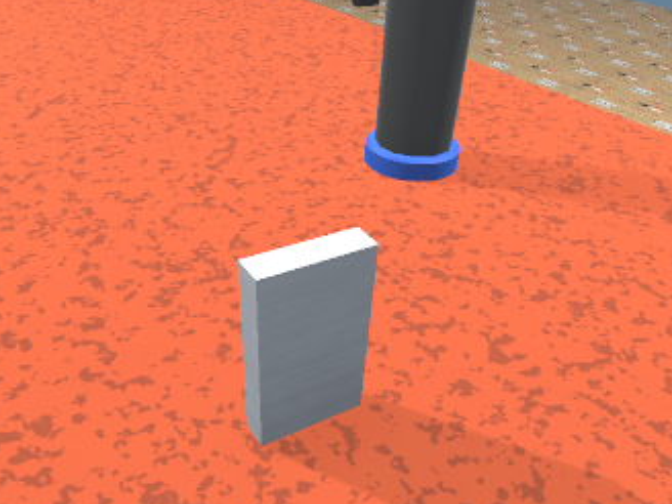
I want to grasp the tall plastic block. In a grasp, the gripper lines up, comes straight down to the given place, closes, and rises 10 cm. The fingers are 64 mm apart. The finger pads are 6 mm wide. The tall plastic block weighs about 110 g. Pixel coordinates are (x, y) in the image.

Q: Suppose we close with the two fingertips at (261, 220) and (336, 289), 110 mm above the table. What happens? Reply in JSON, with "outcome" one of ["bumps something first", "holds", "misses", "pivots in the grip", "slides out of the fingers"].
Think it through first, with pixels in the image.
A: Way in: clear.
Between the pads: nothing. They close 3 mm short of it.
Answer: {"outcome": "misses"}
